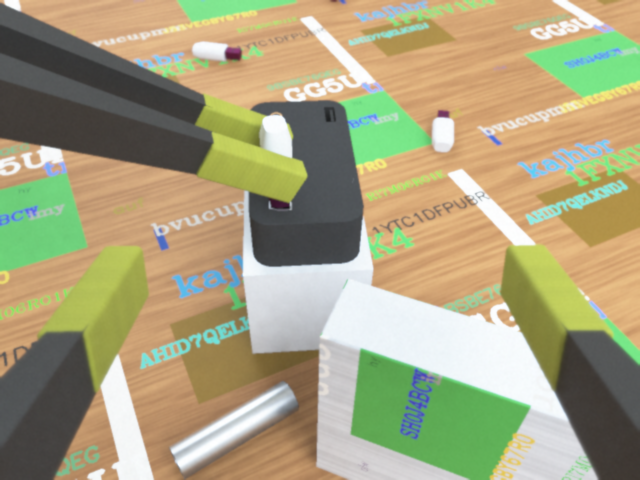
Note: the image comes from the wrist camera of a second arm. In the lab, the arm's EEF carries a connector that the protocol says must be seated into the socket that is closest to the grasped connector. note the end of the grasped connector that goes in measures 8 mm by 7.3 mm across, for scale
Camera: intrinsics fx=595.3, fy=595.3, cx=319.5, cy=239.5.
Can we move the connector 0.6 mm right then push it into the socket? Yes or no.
No. Roll the connector 10° clockwise, as seen from its tail end. Then make that move, and push it straight in.
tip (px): (278, 201)
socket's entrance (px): (280, 202)
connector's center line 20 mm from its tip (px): (276, 163)
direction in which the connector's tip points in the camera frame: [-0.01, 0.69, 0.73]
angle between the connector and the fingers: 59°
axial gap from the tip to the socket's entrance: 0.1 mm
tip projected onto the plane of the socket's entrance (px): (278, 201)
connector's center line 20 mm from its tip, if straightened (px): (276, 163)
